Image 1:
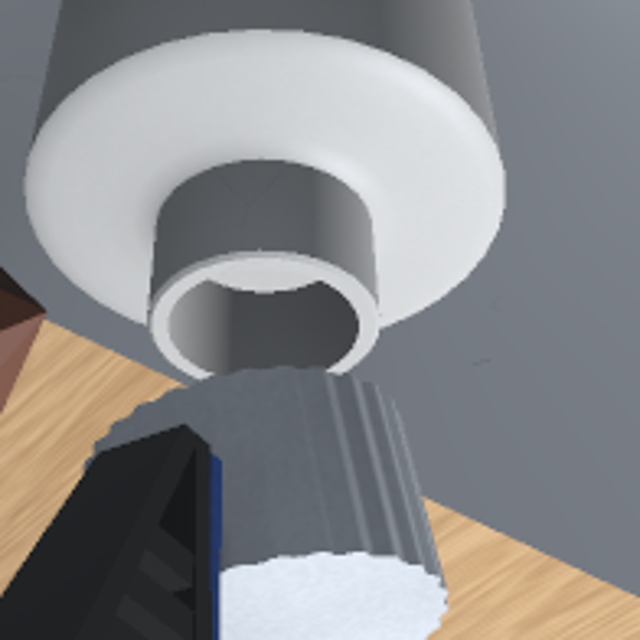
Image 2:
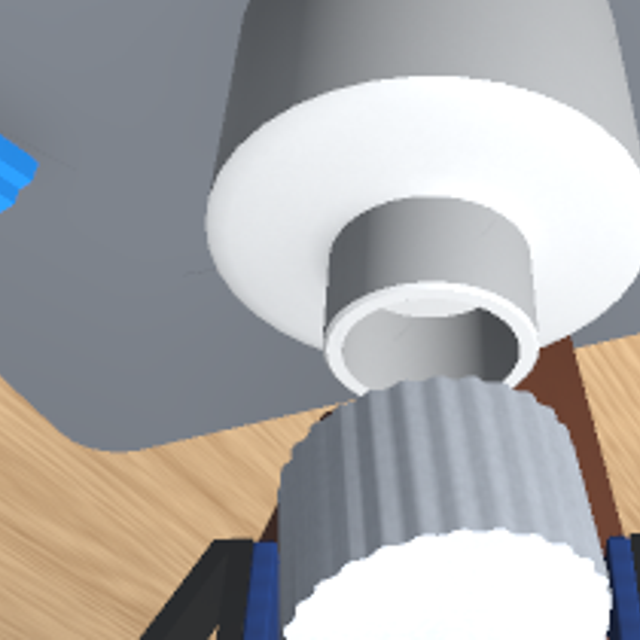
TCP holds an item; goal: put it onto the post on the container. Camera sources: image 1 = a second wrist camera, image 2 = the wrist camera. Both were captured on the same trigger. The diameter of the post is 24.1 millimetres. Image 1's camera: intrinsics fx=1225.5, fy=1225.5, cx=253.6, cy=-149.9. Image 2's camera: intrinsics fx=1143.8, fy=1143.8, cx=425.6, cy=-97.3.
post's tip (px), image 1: [263, 328]
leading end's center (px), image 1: [244, 457]
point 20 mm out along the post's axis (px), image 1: [262, 527]
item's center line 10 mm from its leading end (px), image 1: [262, 568]
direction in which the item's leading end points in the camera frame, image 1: [-0.16, -0.59, 0.79]
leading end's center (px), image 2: [428, 480]
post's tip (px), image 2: [430, 353]
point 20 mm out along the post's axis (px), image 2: [432, 539]
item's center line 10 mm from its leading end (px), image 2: [441, 575]
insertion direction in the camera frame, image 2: [-0.01, -0.58, 0.82]
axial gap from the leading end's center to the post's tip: 13.3 mm
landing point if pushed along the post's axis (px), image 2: [427, 362]
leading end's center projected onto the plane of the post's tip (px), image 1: [247, 331]
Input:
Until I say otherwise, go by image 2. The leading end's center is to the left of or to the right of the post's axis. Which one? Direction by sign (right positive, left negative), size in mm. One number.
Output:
-0.4
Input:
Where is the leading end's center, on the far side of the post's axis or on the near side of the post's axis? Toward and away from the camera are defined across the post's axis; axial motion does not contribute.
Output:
far side
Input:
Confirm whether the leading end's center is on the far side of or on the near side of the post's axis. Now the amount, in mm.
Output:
far side, 1.7 mm
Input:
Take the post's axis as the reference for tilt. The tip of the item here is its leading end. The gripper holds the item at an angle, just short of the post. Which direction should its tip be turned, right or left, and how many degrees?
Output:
Right, 7 degrees
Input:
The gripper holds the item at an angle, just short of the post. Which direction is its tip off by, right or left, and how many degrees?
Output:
Left, 7 degrees
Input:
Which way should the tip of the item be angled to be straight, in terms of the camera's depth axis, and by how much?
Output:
Toward the camera, 8°
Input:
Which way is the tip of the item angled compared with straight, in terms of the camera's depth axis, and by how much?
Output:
Away from the camera, 8°
